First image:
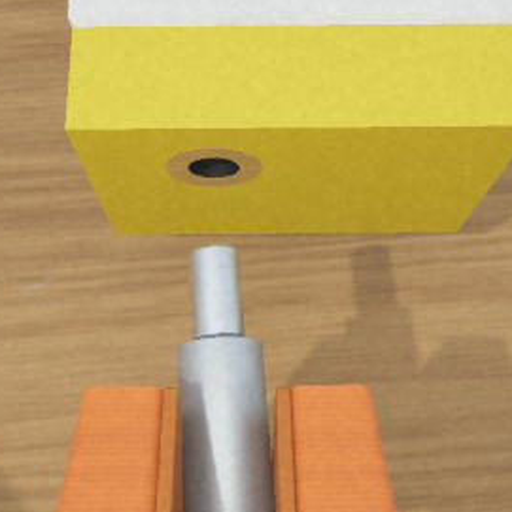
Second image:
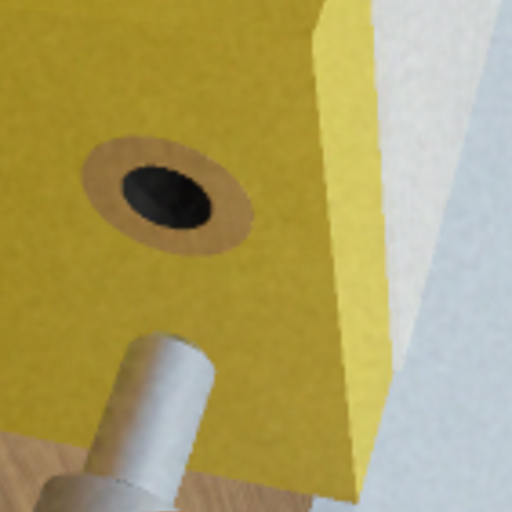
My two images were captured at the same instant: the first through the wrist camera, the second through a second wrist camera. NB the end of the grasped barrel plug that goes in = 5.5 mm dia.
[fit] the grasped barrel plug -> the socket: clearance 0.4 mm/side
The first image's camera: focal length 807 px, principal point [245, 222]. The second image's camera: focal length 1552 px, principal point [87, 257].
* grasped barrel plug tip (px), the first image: [213, 247]
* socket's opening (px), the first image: [213, 168]
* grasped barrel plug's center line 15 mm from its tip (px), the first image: [221, 384]
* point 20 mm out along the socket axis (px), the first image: [212, 333]
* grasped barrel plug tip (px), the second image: [174, 350]
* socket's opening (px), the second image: [166, 198]
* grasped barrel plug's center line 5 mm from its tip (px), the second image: [150, 422]
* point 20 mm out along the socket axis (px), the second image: [62, 458]
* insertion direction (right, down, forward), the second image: [0.33, -0.77, 0.55]
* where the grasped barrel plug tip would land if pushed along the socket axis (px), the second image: [227, 208]
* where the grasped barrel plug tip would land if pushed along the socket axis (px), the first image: [214, 153]
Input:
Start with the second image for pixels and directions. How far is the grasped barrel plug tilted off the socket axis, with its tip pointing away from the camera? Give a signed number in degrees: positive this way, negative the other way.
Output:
-3
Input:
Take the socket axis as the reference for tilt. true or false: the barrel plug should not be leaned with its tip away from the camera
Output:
false
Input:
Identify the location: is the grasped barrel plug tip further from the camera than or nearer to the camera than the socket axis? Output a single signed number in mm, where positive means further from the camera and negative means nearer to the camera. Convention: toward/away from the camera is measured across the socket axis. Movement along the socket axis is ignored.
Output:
-1.3
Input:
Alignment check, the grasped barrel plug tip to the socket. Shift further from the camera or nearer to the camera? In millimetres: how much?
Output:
further, 1.3 mm
